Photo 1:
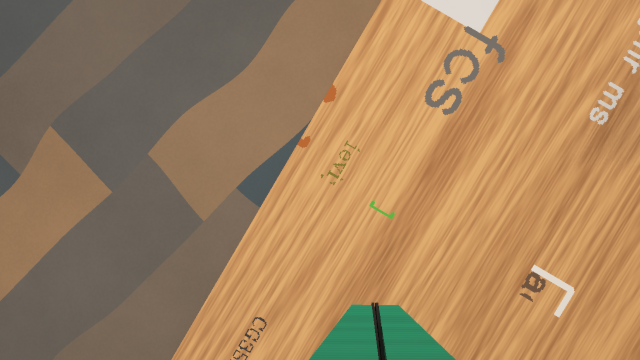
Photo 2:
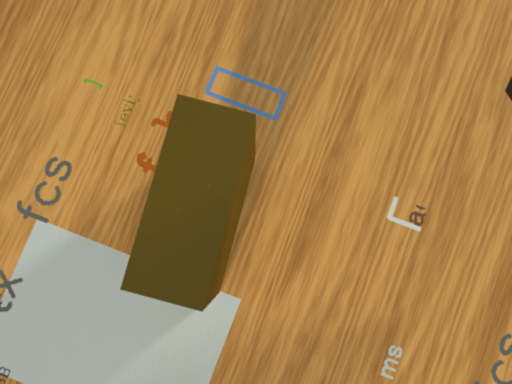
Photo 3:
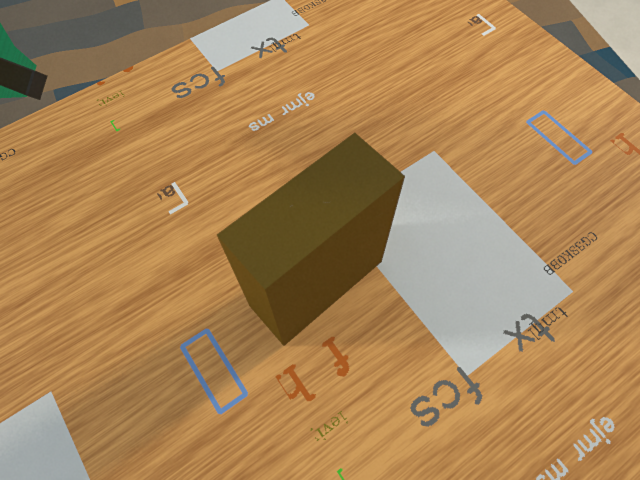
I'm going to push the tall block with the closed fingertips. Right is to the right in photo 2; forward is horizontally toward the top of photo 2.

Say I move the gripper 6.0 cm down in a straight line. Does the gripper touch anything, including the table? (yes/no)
yes
